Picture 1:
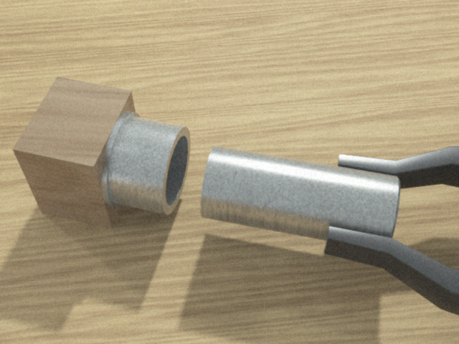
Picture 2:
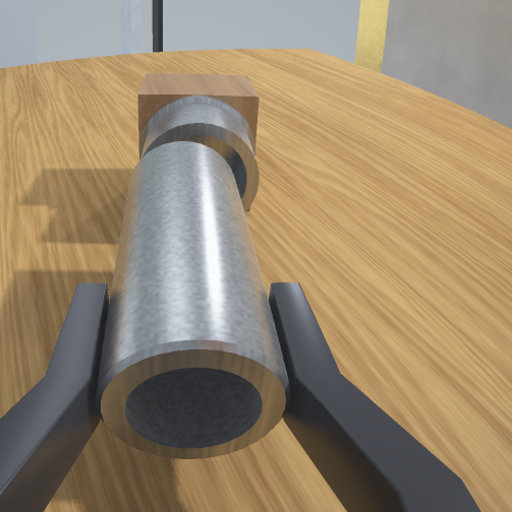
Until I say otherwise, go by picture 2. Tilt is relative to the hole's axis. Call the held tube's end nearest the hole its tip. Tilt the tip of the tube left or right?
Right
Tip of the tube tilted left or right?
Left
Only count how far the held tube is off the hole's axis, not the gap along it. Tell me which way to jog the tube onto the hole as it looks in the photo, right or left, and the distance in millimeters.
Right, 5.5 millimeters
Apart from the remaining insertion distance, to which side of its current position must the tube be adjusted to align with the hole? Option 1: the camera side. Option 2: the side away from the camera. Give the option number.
2
